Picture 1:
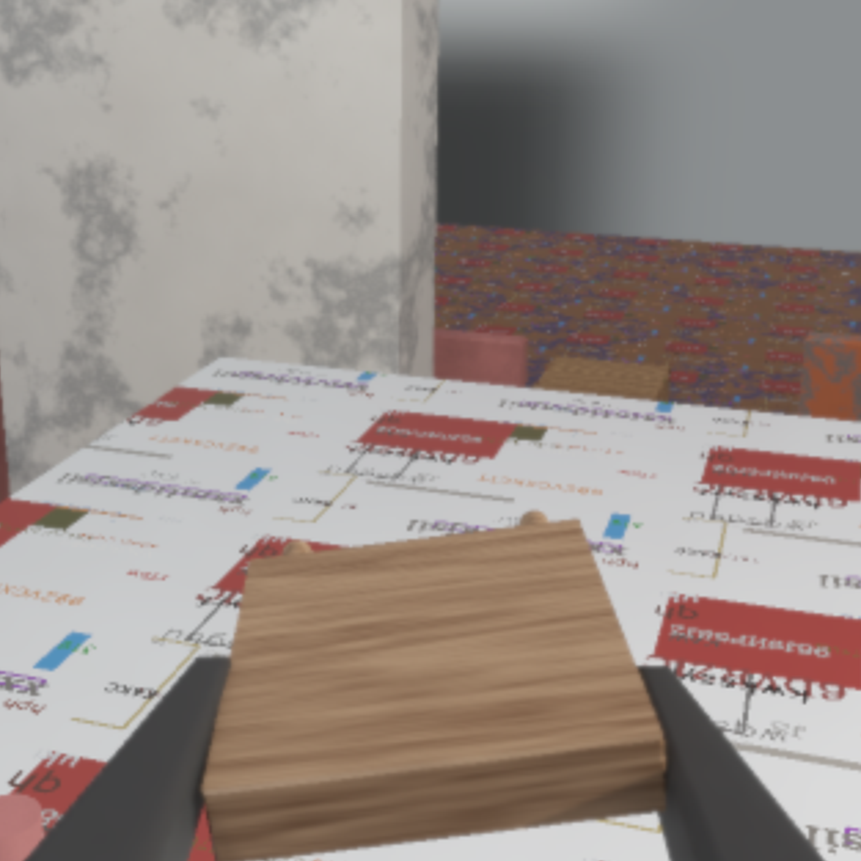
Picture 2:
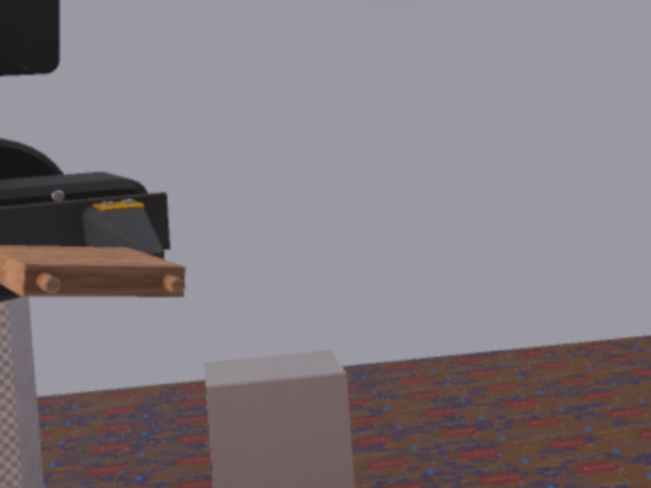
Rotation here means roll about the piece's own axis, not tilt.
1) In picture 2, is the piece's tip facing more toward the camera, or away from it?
toward

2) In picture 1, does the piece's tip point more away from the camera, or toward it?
away

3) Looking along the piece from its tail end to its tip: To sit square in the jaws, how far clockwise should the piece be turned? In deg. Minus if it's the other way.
8

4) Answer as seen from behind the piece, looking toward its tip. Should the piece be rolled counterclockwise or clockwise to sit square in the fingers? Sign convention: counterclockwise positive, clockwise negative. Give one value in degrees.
-8
